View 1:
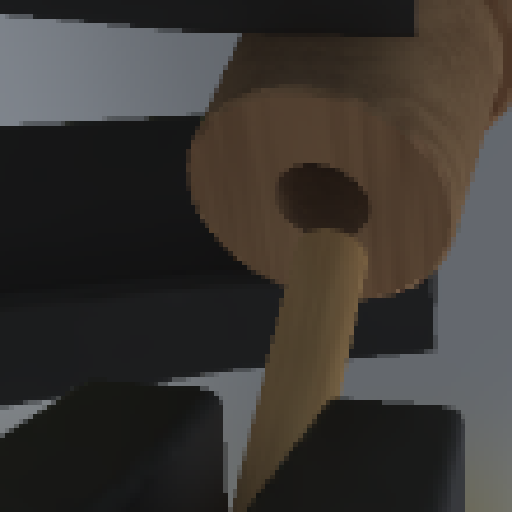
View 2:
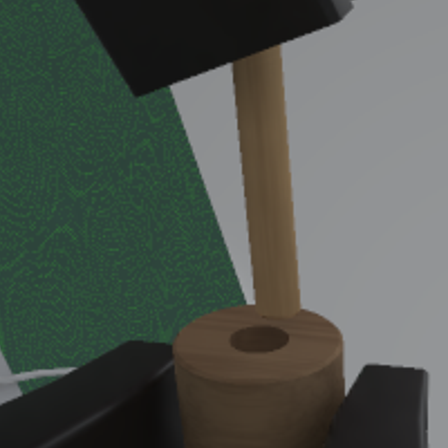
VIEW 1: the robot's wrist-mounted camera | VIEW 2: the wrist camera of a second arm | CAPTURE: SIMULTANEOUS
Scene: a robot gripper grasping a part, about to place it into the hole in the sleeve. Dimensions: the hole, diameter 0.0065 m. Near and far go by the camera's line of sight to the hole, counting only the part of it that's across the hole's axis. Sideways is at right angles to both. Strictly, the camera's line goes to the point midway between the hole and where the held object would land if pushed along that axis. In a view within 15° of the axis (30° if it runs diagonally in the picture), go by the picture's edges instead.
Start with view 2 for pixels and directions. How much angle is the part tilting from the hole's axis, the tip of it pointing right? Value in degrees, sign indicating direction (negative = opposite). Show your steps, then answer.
Tip at (279, 313)
20 mm back along its center line: (262, 130)
If it were straight, that would be at (267, 135)
The difference has a component of 4.4 px left
At about 10.27 px/mm, that's 4.4 / 10.27 = 0.4 mm
Its back end leans asin(0.4 / 20) = 1° that way, so its tip points right
Final answer: 1
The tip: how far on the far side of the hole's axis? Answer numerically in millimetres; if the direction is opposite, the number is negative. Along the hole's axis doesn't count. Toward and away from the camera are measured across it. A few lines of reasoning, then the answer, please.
View 2: tip at (279, 313), hole at (259, 339)
View 1: tip at (331, 252), hole at (322, 201)
Let g be the gap along the axis, d the offset away from view 2's camera, and s the offset to the right in view 2
s ≈ 2.3 mm
In view 2 it looks 2.7 mm out along the axis: 0.88 g + 0.47 d - 0.01 s = 2.7
In view 1 it looks 3.0 mm out along the axis: 0.66 g - 0.46 d + 0.6 s = 3.0
Solving: g = 2.8 mm, d = 0.5 mm
Final answer: 0.5
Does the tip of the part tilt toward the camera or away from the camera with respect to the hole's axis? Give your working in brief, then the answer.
If it were straight, the part would be seen about 63° from end-on
It's seen about 69° from end-on
Its back end leans 69 - 63 = 6° away from the camera, so its tip points toward the camera
Final answer: toward
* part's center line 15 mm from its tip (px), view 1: (300, 395)
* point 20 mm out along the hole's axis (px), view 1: (249, 400)
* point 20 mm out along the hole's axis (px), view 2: (246, 164)
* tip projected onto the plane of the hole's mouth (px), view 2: (280, 336)
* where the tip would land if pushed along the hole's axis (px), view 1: (341, 226)
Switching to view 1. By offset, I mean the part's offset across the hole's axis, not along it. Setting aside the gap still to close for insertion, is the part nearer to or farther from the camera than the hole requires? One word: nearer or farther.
farther
